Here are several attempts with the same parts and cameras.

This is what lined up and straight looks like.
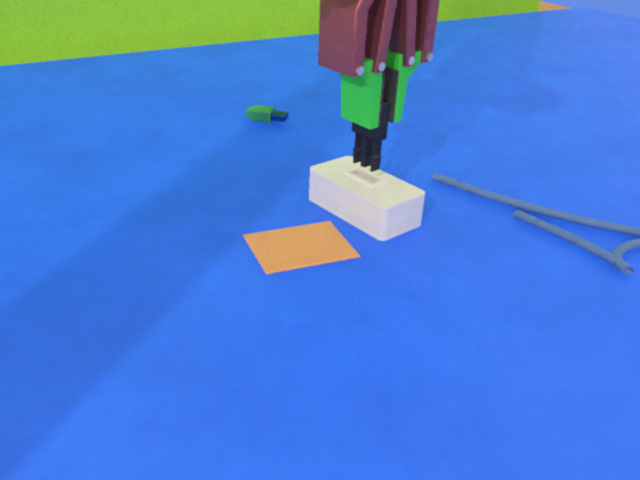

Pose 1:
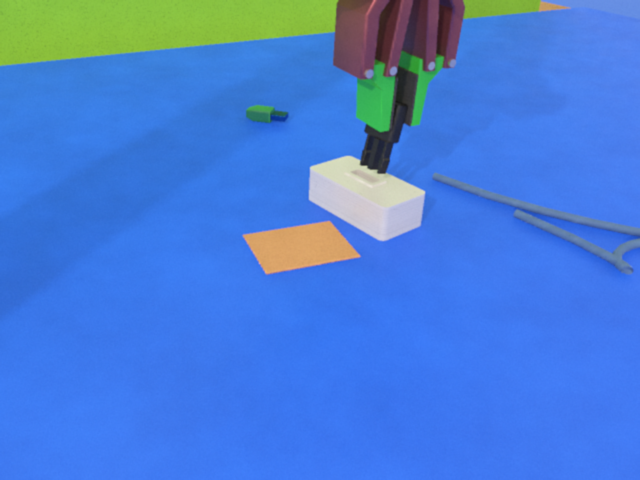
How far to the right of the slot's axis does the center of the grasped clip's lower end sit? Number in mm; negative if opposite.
3.9
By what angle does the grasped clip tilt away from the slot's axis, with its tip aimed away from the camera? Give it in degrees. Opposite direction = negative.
-11.0
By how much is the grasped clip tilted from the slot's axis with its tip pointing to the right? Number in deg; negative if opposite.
-9.4
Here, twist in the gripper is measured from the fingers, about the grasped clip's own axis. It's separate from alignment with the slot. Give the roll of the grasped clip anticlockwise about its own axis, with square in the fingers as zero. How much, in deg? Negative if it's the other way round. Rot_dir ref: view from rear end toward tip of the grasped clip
8.5

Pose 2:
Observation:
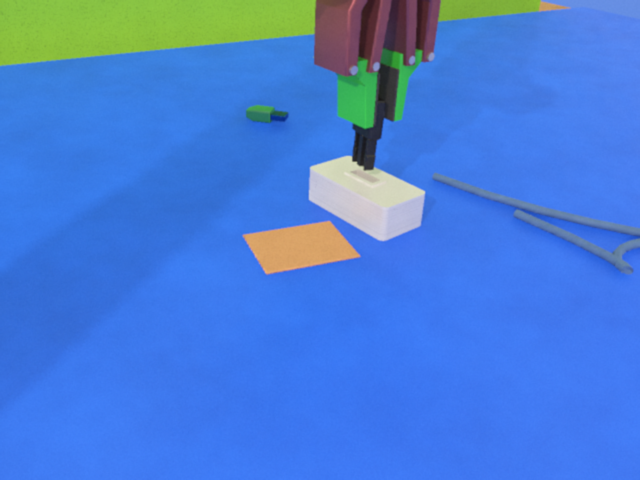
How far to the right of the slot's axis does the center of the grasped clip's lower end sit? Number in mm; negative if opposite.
-2.1
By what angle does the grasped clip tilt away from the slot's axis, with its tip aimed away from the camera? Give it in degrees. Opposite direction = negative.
-3.9
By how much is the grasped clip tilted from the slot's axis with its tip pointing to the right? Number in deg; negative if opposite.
-2.1
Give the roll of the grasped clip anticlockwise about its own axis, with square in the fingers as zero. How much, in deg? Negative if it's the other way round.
-13.5

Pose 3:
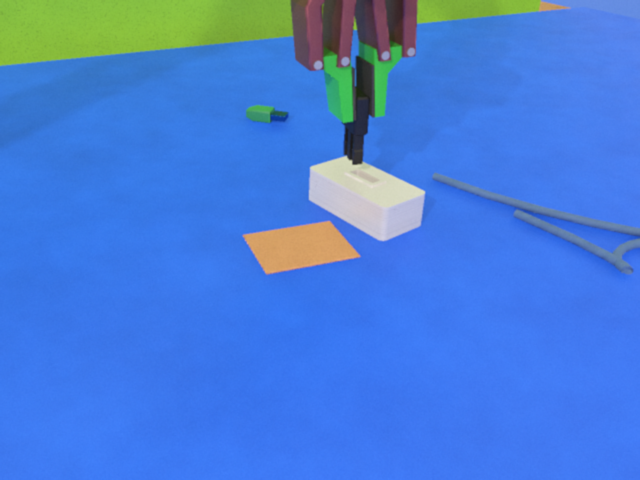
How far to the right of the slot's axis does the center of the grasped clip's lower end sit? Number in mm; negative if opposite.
-8.2
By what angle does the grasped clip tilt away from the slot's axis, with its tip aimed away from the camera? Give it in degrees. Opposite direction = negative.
0.9
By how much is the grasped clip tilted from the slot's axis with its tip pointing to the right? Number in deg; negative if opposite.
1.1
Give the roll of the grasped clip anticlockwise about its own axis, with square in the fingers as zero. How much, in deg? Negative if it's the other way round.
-0.1

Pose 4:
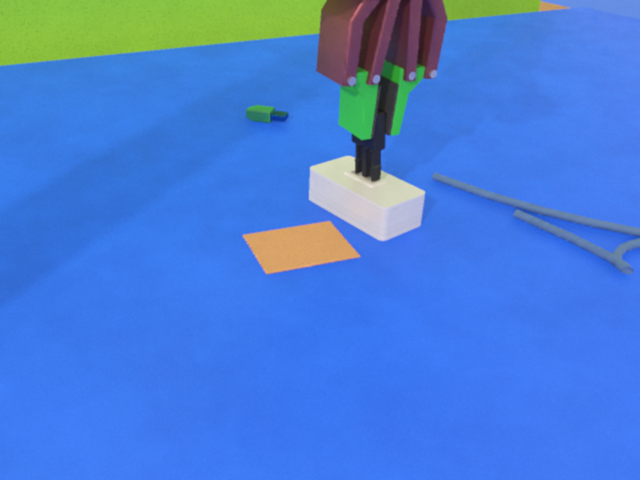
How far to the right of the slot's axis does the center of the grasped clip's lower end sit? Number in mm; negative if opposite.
1.5
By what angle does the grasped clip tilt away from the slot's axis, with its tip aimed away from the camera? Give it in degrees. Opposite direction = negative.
-0.5
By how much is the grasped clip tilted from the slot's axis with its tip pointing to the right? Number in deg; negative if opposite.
3.7
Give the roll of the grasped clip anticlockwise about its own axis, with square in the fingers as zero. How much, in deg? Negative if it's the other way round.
3.7

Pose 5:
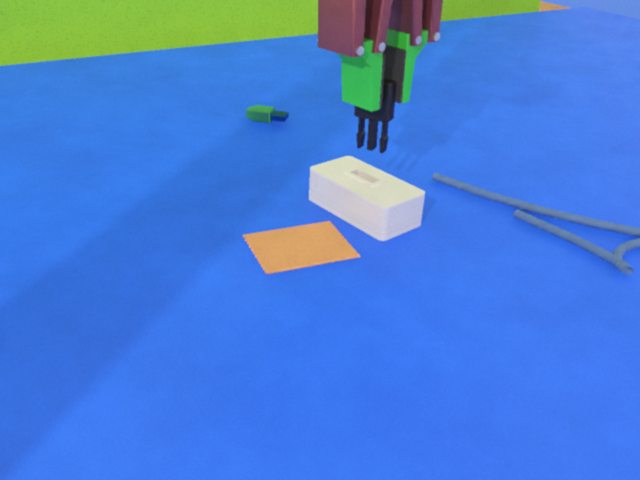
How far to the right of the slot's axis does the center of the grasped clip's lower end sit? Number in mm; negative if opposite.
2.4
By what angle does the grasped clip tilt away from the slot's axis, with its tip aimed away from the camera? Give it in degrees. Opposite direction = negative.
-0.5
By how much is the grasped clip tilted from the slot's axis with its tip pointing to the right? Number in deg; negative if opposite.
1.2
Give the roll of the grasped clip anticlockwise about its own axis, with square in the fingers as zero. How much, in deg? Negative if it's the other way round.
21.3

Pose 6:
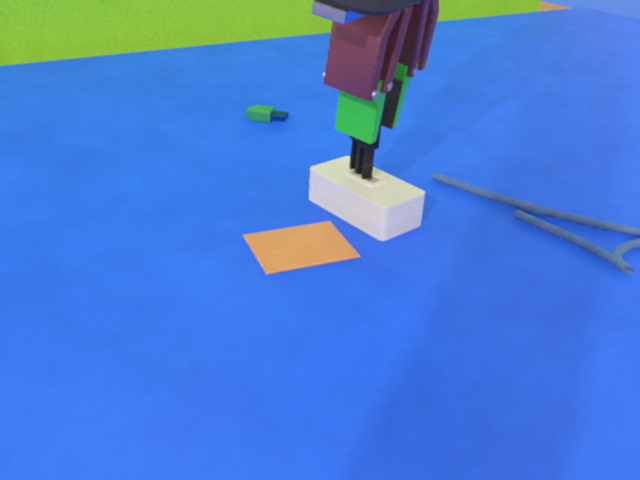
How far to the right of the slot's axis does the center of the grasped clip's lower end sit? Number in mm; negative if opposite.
-3.1
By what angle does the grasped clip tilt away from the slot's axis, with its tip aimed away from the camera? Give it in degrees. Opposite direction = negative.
1.1
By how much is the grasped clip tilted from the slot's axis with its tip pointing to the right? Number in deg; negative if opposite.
-1.3
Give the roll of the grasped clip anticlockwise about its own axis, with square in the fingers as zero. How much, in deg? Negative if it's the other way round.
-31.2

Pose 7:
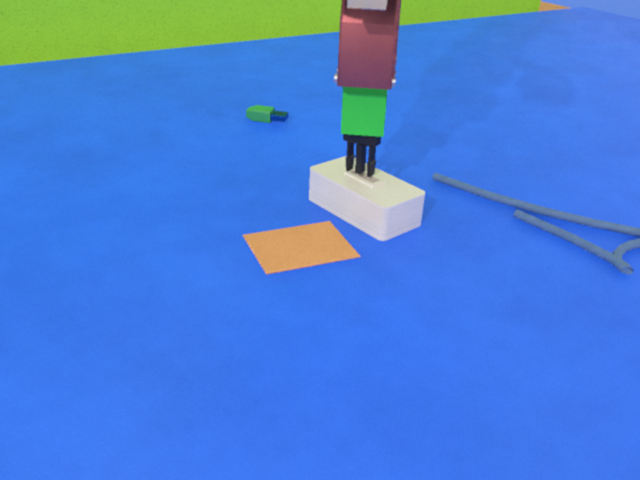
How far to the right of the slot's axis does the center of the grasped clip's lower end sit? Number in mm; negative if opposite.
-3.2
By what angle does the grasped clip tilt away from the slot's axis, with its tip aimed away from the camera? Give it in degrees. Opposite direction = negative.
-0.8
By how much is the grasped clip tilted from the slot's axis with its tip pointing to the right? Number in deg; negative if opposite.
1.6
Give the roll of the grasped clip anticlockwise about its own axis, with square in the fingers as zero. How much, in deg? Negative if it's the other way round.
-26.3
